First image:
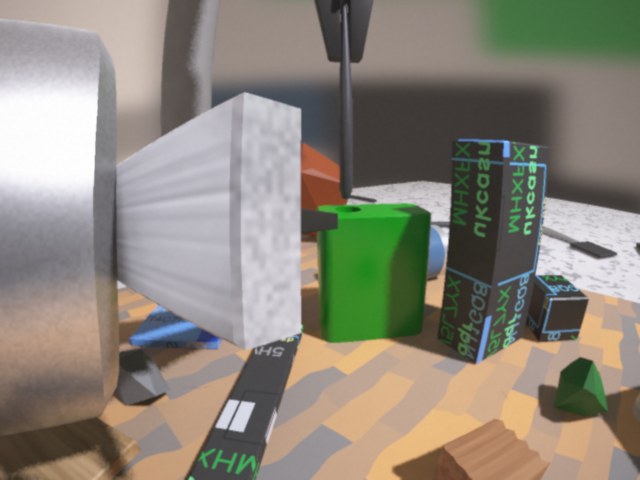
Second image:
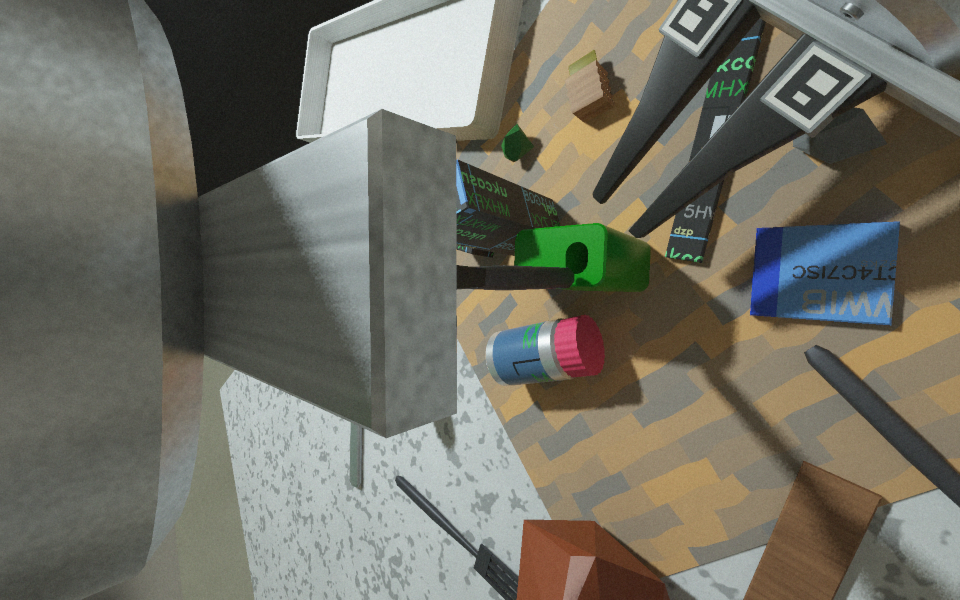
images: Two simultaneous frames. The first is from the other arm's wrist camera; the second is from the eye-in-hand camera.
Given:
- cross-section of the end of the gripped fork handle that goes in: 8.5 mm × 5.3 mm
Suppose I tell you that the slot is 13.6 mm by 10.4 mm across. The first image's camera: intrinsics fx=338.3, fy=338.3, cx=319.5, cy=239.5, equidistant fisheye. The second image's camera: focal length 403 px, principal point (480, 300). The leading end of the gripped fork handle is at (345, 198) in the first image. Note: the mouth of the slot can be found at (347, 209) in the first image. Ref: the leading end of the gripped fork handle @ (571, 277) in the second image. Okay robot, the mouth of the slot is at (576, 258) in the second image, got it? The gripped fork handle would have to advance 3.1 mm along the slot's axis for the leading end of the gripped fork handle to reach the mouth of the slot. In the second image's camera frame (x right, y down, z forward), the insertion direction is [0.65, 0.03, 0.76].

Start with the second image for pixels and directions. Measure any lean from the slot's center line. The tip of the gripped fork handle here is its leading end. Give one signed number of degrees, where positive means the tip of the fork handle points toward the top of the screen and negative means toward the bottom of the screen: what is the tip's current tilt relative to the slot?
4
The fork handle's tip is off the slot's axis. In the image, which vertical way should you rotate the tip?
Down
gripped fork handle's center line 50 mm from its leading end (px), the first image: (345, 85)
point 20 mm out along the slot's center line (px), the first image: (347, 160)
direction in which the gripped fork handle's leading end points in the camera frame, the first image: [0.00, 0.98, 0.20]
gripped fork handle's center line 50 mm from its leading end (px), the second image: (493, 277)
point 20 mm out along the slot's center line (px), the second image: (552, 252)
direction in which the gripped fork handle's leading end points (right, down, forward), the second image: [0.67, -0.04, 0.74]
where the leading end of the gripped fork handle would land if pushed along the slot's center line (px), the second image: (574, 278)
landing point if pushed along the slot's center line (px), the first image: (345, 205)
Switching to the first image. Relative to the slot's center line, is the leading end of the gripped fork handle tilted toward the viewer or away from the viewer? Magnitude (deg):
toward, 4°
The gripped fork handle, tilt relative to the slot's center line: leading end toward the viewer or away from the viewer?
toward
